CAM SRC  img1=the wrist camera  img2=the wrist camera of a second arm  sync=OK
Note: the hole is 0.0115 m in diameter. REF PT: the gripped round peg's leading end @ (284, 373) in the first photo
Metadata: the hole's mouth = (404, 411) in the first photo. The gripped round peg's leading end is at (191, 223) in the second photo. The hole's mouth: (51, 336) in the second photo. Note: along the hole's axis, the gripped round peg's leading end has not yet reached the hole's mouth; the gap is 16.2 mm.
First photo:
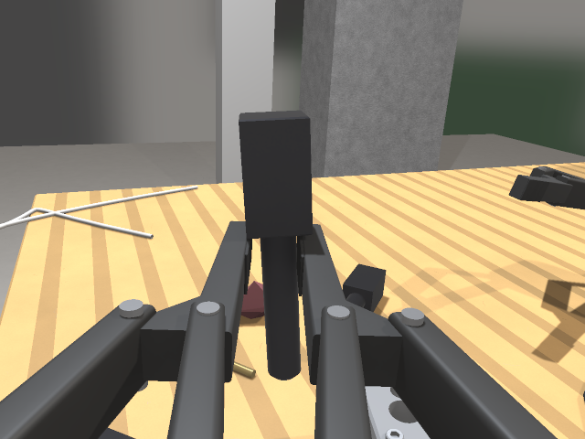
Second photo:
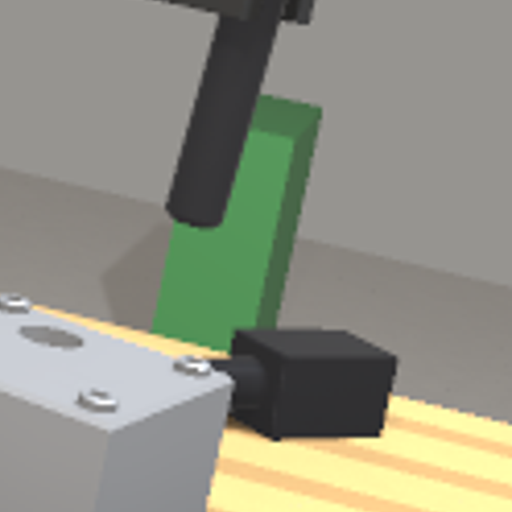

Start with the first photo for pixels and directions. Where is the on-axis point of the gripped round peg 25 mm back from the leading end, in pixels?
(281, 306)
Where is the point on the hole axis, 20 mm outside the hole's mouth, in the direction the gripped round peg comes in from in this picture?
(412, 364)
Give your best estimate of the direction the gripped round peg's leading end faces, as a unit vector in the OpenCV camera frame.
[0.03, 0.95, 0.31]
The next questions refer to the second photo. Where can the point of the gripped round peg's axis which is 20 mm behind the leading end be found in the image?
(220, 120)
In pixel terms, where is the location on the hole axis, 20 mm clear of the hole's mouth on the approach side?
(74, 221)
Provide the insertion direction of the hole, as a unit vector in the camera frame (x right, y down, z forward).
[-0.19, 0.97, 0.14]
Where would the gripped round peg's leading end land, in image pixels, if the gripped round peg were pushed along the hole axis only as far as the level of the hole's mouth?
(174, 306)
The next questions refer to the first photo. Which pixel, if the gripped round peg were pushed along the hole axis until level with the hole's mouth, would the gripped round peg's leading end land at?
(282, 411)
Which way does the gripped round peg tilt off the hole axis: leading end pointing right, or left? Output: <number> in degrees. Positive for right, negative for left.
5
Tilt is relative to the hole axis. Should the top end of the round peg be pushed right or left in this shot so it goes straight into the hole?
Right.
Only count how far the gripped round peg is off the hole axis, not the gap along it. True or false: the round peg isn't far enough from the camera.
True
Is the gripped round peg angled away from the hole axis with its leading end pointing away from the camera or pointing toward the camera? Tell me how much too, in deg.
1 degree toward
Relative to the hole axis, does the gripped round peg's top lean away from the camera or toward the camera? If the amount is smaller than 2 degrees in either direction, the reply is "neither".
neither
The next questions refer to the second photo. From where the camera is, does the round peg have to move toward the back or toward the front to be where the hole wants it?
front
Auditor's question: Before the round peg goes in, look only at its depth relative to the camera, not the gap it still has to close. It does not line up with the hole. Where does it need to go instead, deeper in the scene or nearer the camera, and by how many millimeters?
Nearer the camera, 38.8 mm
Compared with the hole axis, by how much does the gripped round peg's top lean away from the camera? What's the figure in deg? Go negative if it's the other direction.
3
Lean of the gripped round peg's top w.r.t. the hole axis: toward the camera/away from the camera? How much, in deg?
3 degrees away
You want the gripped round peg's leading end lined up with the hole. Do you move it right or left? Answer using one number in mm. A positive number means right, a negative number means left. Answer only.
-20.2
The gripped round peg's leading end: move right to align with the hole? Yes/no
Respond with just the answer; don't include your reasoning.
no
